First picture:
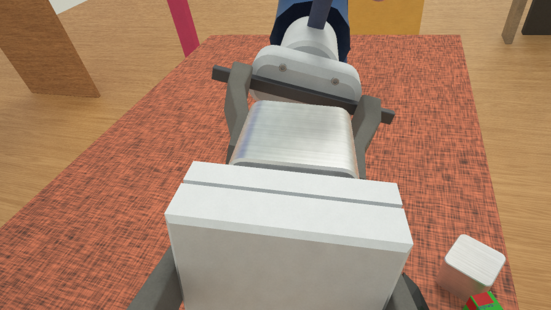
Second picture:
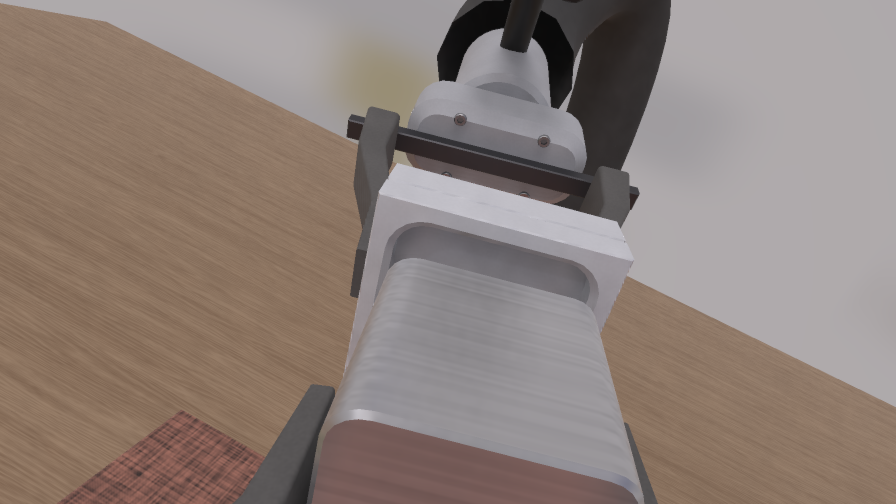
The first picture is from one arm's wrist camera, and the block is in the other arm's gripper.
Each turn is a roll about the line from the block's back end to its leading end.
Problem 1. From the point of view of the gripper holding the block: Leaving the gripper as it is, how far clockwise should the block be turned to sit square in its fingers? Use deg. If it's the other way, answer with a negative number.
-10
